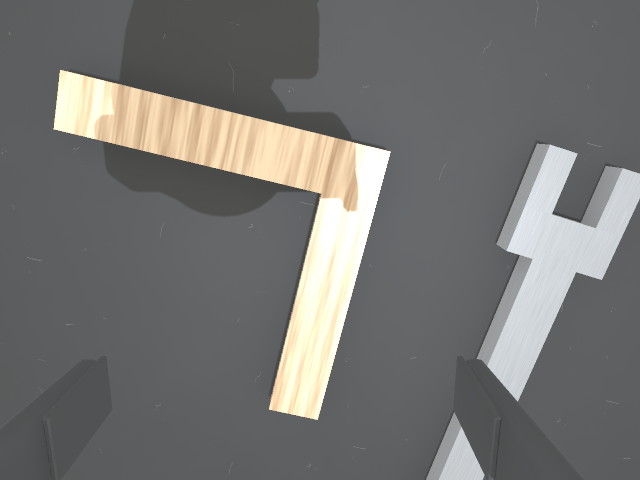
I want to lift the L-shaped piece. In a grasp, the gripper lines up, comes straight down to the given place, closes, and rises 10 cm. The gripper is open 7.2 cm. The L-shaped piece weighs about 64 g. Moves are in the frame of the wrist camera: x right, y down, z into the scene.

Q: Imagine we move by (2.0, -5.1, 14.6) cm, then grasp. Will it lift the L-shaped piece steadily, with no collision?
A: Yes.
